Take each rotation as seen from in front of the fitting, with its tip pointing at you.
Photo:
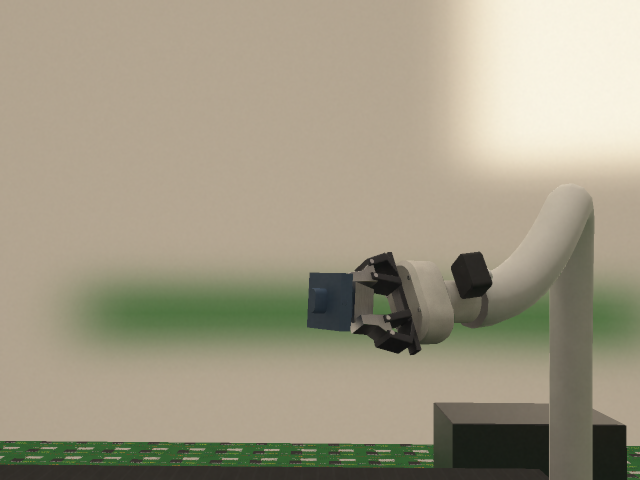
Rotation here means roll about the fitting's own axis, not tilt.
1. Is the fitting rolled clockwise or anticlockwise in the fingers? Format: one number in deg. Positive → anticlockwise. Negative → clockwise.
-27
